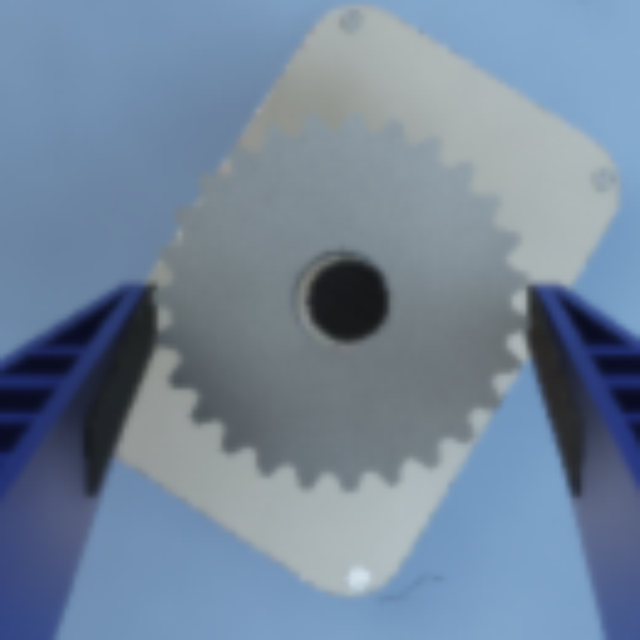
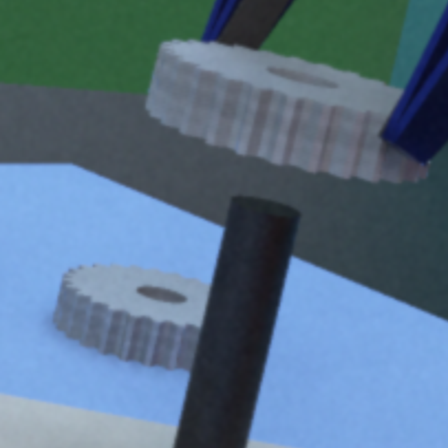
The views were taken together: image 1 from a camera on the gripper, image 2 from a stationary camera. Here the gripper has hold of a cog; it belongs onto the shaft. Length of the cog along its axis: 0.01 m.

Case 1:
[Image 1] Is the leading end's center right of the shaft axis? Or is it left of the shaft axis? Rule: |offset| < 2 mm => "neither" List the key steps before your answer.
Leading end at [343, 301], shaft at [348, 300]
Gap along the axis ≈ 11.5 mm
Pushed straight on, it lands at [343, 304]
Its miss has a component of 5.0 px left
Scale that way ≈ 7.12 px/mm
Offset = 5.0 / 7.12 = 0.7 mm
Answer: neither
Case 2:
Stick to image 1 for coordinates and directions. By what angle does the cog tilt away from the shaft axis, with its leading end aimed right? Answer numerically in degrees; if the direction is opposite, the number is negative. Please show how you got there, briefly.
Leading end at [343, 301]
10 mm back along its center line: [341, 299]
If it were straight, that would be at [343, 299]
The difference has a component of 1.7 px left
At about 8.04 px/mm, that's 1.7 / 8.04 = 0.2 mm
Its top leans asin(0.2 / 10) = 1° that way, so its leading end points right
Answer: 1
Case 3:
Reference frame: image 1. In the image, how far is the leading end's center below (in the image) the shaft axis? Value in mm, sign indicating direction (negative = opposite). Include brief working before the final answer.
Leading end at [343, 301], shaft at [348, 300]
Gap along the axis ≈ 11.5 mm
Pushed straight on, it lands at [343, 304]
Its miss has a component of 3.7 px down in the image
Scale that way ≈ 7.15 px/mm
Offset = 3.7 / 7.15 = 0.5 mm
Answer: 0.5
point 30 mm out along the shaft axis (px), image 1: [349, 292]
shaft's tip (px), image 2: [266, 206]
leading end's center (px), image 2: [287, 139]
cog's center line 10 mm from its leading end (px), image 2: [301, 79]
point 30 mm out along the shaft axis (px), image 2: [307, 27]
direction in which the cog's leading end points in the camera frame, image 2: [-0.24, 0.97, 0.05]
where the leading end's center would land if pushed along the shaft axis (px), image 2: [271, 207]
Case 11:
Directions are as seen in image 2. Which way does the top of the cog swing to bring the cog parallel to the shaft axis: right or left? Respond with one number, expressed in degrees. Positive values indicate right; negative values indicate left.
-1
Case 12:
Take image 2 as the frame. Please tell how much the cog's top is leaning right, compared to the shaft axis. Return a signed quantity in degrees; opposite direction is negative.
1
